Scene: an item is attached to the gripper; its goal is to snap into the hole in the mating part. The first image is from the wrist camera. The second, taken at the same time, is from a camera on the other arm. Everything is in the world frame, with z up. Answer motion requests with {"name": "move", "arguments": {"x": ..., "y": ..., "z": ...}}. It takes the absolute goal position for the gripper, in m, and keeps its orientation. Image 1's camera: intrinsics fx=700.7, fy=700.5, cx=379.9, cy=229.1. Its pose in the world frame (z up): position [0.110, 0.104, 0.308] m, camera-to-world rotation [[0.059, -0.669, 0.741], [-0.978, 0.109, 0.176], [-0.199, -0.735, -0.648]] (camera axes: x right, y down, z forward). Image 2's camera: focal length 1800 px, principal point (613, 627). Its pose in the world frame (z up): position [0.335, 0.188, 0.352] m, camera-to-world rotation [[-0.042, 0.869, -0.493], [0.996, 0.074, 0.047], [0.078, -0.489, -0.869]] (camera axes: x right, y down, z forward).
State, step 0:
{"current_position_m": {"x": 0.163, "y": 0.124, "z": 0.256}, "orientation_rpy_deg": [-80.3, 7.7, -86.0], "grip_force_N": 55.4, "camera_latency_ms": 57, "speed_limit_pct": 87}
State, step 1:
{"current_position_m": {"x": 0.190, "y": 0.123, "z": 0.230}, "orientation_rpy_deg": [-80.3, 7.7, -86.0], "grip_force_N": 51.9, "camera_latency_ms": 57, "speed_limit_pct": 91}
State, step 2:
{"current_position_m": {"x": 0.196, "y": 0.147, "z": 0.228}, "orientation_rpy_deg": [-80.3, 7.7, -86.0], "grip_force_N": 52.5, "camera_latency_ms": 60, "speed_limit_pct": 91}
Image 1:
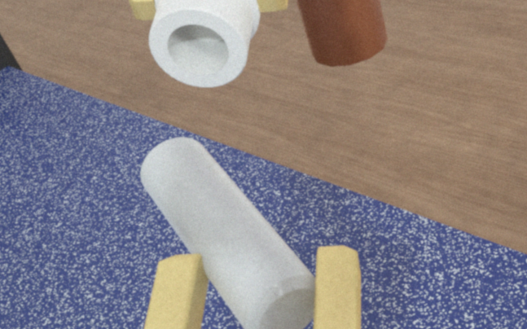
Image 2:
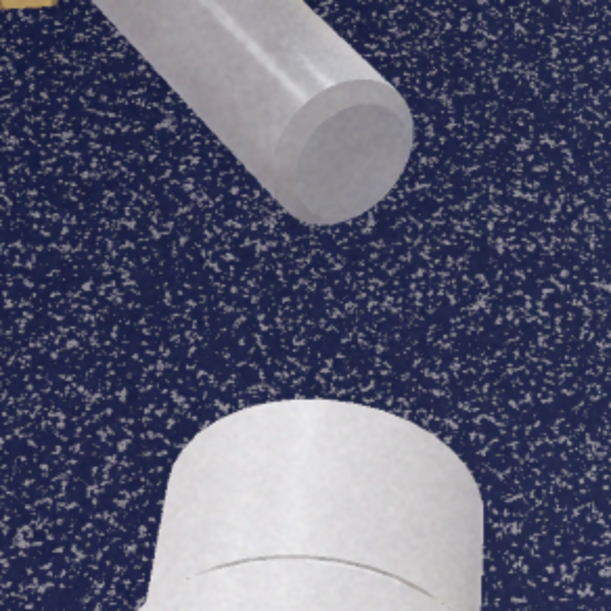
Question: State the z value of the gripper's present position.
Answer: 0.228 m
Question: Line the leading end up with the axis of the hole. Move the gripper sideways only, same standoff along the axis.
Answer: {"name": "move", "arguments": {"x": 0.196, "y": 0.148, "z": 0.227}}
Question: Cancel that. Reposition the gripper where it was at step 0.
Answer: {"name": "move", "arguments": {"x": 0.163, "y": 0.124, "z": 0.256}}
